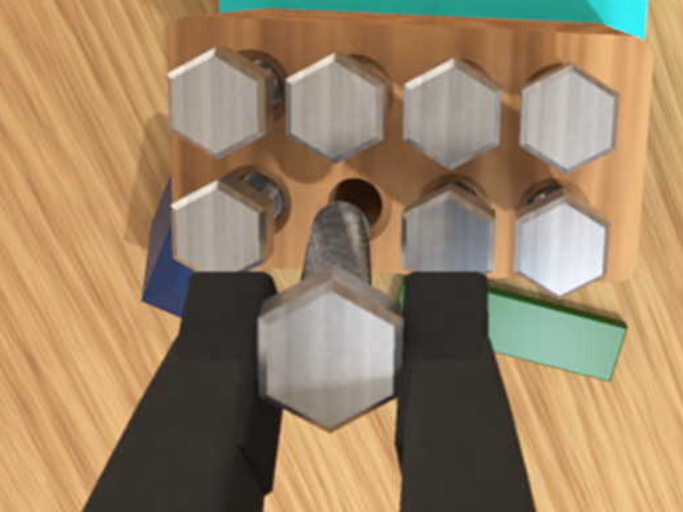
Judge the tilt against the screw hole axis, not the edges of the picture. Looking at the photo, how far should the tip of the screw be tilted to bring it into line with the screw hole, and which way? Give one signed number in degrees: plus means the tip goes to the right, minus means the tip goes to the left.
7.7°
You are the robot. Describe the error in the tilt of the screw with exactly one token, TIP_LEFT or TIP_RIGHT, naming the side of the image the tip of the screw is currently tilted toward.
TIP_LEFT
